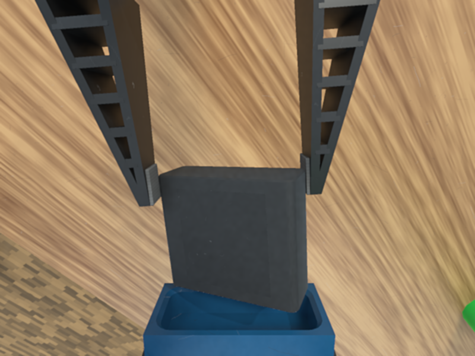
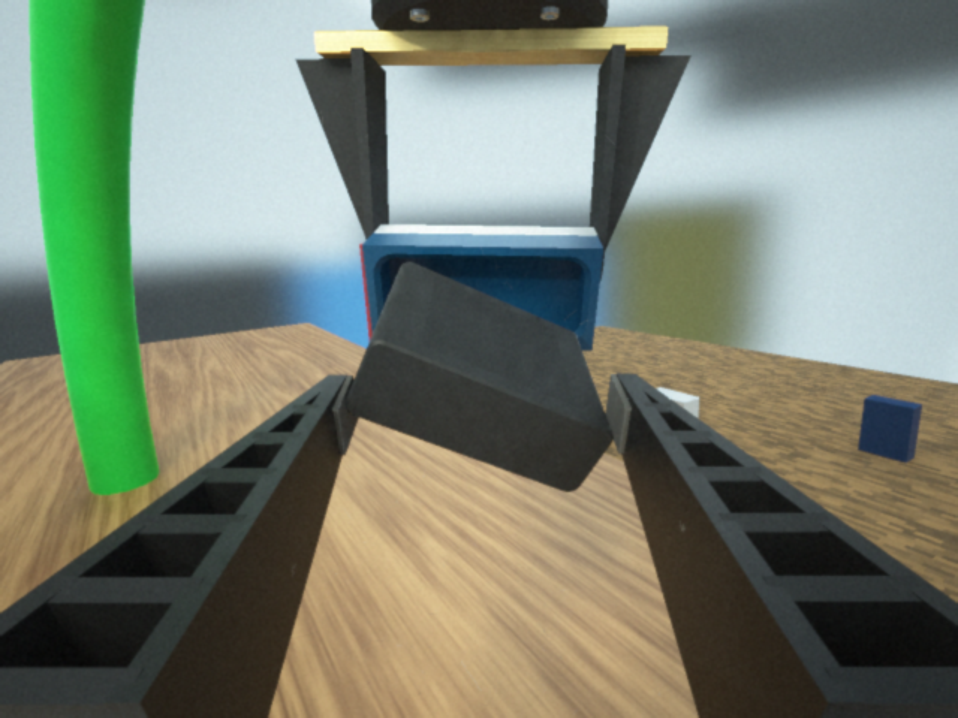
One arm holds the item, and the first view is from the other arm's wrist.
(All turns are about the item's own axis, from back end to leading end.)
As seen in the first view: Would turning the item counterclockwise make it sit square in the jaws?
yes
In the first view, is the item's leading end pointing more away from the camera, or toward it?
away
